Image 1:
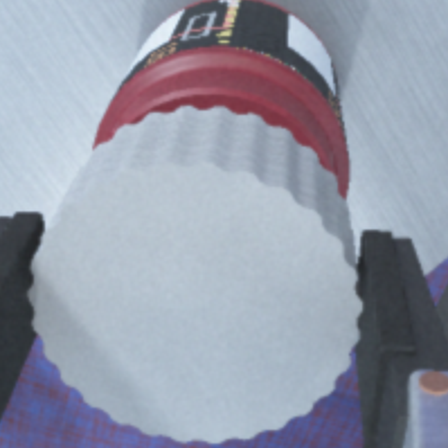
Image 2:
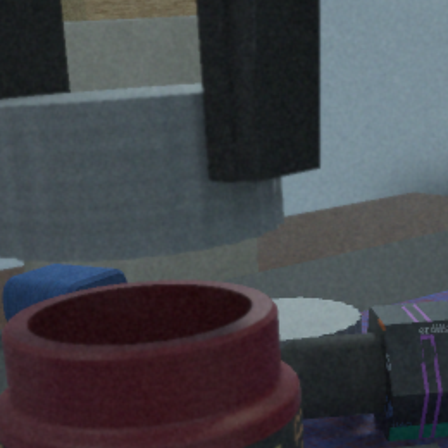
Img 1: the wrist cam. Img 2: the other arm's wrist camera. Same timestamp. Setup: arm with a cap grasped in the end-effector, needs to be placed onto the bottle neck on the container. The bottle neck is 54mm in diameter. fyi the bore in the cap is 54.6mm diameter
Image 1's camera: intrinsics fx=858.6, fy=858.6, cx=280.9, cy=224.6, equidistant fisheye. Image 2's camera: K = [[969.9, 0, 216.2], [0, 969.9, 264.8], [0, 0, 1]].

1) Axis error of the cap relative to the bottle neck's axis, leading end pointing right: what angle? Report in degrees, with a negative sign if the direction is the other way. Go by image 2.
0.0
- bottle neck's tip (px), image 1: (213, 207)
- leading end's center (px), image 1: (206, 245)
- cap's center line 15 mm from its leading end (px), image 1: (198, 284)
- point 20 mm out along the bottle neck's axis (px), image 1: (204, 253)
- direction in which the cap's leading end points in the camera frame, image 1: [0.02, -0.46, 0.89]
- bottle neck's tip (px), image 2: (140, 311)
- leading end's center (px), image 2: (132, 228)
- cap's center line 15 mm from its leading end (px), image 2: (125, 151)
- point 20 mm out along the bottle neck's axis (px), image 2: (131, 211)
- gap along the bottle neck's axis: 16.5 mm
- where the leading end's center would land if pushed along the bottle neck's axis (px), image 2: (140, 311)
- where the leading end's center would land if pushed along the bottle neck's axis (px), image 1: (213, 207)
